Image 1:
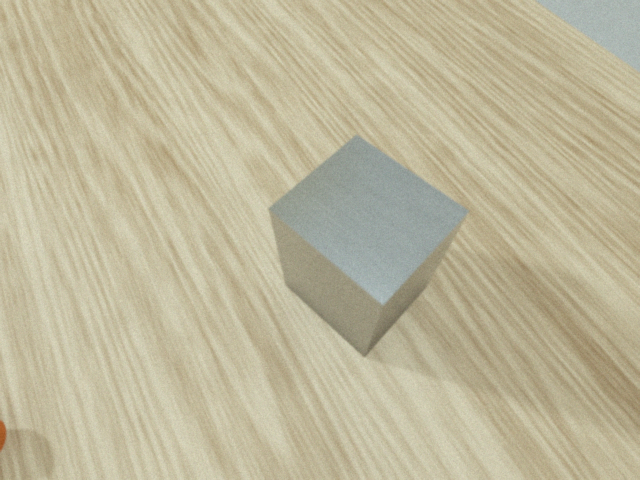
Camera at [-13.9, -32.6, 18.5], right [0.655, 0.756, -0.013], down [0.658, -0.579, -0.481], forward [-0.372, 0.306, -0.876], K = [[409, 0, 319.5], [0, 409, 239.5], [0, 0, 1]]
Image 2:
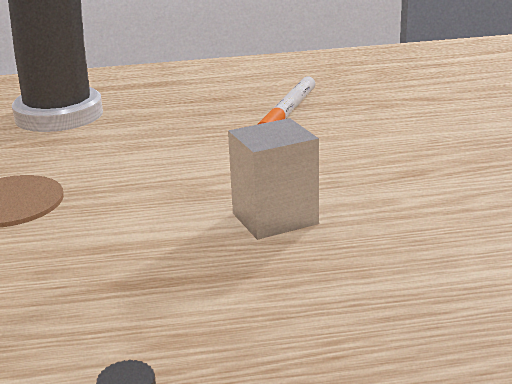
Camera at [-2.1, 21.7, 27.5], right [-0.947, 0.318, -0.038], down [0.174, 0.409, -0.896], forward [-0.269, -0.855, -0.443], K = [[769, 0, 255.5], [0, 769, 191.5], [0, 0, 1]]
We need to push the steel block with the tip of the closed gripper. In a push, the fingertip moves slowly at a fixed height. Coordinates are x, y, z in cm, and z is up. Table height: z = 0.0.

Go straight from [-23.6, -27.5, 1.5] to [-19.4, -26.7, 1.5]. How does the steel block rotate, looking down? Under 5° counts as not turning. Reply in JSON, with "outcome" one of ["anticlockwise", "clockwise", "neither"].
{"outcome": "neither"}

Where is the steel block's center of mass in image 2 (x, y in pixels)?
[273, 177]
